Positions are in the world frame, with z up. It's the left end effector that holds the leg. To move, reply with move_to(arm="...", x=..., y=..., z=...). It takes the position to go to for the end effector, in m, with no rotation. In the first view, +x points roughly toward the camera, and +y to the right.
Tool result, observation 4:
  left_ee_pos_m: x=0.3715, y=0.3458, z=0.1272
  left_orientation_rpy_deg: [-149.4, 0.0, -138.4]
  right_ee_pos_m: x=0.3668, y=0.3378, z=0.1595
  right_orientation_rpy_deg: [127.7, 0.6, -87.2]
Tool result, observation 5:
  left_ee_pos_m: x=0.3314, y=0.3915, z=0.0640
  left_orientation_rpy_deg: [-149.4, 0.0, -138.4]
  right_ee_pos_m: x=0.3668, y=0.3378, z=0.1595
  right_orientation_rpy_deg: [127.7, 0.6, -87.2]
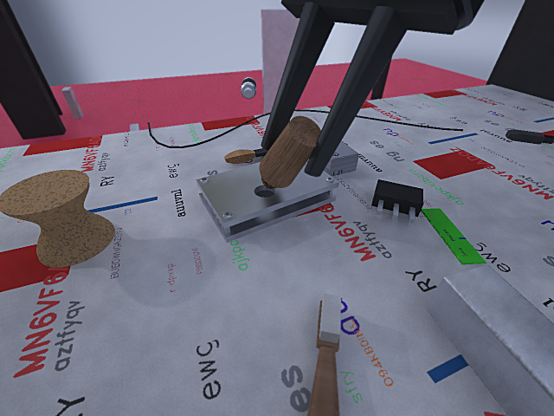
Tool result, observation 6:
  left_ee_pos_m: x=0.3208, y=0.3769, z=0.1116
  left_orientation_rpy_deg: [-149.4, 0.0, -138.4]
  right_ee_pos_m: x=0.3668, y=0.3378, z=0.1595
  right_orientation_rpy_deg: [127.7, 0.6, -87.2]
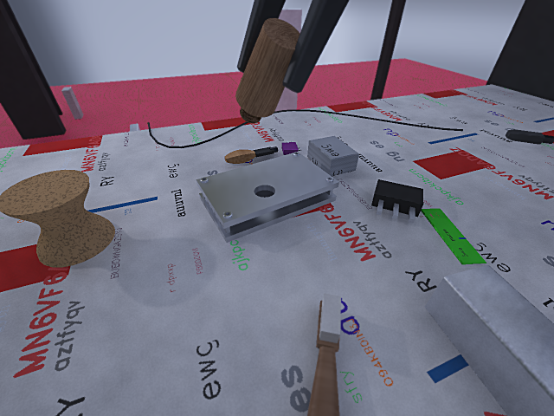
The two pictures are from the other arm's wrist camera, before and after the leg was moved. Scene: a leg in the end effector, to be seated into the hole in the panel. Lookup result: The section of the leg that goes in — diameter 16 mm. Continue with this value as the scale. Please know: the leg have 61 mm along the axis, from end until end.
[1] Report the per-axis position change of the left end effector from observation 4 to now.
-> x=-0.0507, y=0.0311, z=-0.0156

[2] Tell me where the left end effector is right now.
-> x=0.3208, y=0.3769, z=0.1116

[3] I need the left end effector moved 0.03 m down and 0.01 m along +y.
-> move_to(arm="left", x=0.3208, y=0.3869, z=0.0816)
